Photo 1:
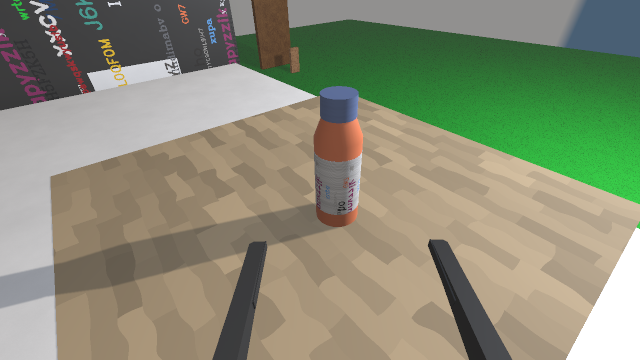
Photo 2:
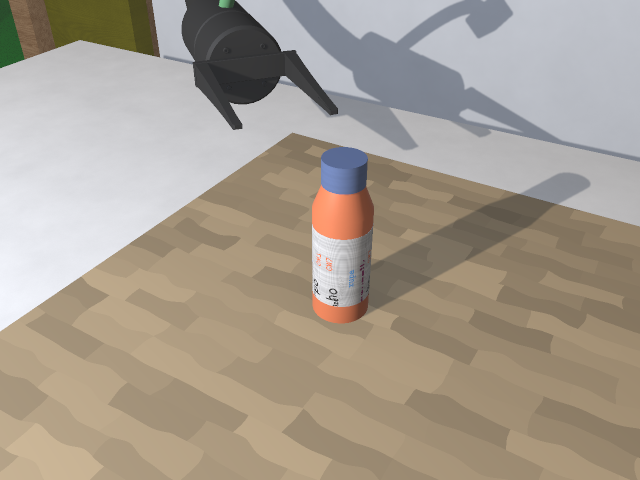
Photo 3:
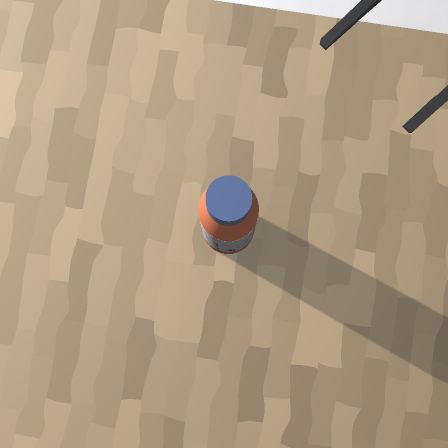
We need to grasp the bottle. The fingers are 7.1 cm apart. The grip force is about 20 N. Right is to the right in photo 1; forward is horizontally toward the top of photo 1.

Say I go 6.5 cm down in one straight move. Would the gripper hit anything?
Yes.
